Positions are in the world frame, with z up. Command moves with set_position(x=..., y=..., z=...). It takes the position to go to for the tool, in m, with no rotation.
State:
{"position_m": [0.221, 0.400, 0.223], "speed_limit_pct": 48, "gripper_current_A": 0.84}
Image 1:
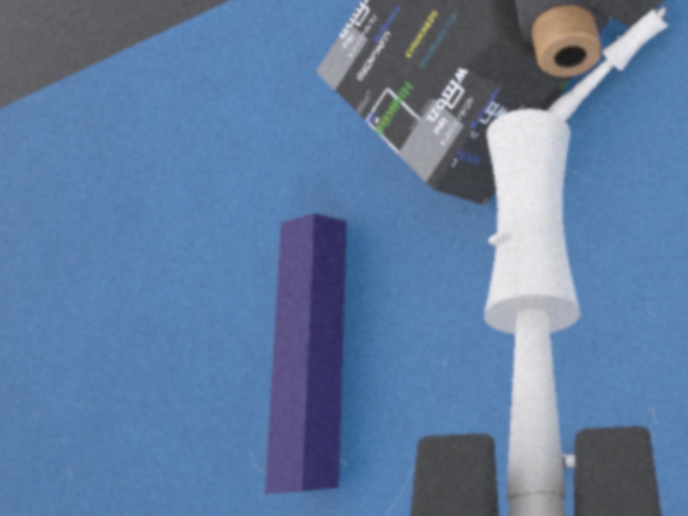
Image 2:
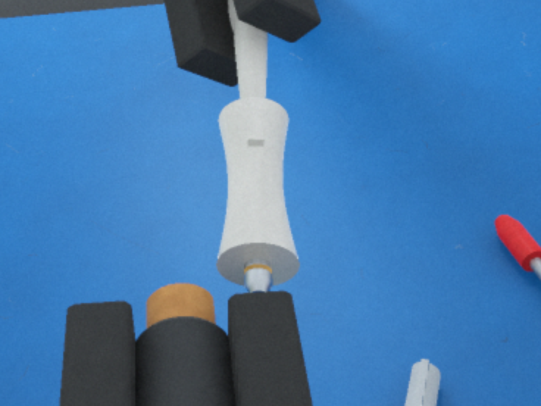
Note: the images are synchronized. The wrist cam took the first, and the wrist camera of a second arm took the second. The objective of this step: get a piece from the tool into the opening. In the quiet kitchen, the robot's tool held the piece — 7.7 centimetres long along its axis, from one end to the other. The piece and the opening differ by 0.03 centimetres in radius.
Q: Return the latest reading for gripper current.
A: 0.84 A
